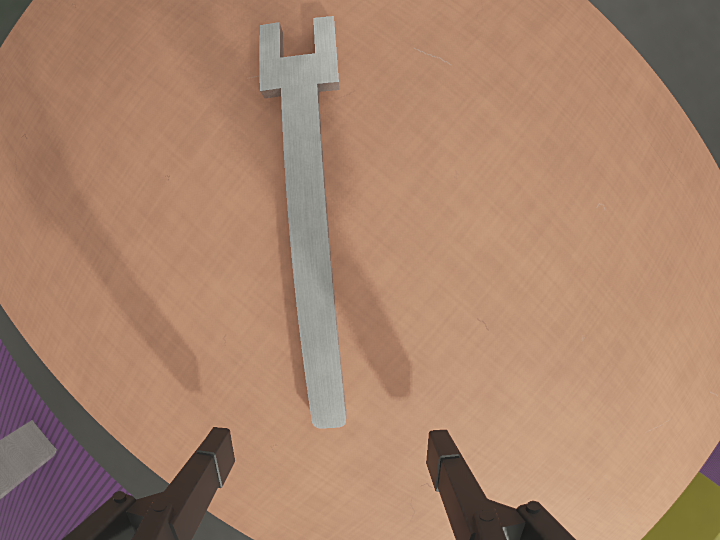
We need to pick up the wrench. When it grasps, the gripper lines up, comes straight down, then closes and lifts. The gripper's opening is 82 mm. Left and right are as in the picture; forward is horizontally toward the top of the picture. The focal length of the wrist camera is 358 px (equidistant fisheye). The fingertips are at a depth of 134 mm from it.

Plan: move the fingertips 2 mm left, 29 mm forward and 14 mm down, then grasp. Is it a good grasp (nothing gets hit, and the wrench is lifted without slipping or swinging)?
Yes.

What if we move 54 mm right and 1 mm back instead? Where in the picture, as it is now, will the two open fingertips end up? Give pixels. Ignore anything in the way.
[361, 452] and [541, 434]

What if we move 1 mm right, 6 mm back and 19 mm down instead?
[248, 434] and [421, 435]

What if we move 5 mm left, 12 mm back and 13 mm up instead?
[216, 483] and [418, 489]
